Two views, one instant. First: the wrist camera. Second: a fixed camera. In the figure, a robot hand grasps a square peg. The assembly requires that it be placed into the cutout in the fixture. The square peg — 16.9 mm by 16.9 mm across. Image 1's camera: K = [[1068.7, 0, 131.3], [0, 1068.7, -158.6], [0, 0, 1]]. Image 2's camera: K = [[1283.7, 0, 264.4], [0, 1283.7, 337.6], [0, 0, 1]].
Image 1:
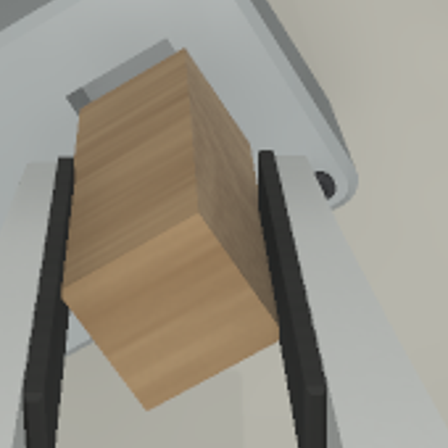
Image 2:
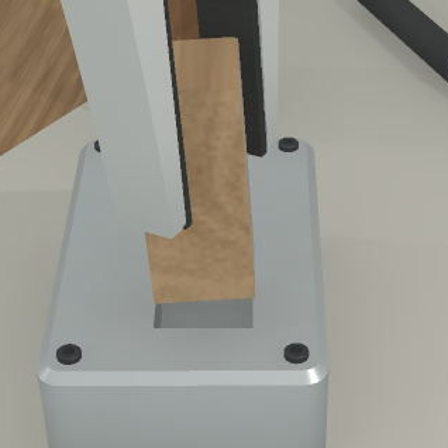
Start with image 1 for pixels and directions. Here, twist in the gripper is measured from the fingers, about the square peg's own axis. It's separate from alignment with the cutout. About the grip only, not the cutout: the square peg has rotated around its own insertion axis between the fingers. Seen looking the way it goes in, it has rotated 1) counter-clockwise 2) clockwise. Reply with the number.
1
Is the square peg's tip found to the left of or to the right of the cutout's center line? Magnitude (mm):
2.6 mm right
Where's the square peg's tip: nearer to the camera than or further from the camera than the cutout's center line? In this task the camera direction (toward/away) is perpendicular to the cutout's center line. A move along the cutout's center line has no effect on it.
nearer
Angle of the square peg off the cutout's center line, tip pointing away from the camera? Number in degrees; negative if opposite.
-4
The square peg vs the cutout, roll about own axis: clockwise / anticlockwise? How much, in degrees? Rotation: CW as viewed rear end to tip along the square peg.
1 degree anticlockwise
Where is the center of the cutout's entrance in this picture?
[147, 115]
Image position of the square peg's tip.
[165, 126]
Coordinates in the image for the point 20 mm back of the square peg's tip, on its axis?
[168, 208]
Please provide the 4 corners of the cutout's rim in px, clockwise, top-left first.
[65, 96], [166, 37], [228, 134], [127, 191]
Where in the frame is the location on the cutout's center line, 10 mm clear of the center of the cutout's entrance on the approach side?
[146, 146]
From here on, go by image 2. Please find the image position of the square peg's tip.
[205, 271]
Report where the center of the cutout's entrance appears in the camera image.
[204, 297]
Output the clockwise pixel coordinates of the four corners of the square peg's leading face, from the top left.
[158, 246], [253, 240], [255, 297], [154, 303]
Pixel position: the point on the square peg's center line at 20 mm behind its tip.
[194, 171]
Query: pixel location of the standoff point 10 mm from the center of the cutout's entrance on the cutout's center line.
[202, 252]
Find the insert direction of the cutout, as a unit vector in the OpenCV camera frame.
[0.00, 0.77, 0.64]
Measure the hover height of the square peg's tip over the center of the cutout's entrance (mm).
8.3
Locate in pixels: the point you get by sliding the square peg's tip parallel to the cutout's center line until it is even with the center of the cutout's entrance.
[207, 309]
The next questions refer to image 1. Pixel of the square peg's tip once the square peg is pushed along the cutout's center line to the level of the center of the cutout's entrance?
[164, 101]
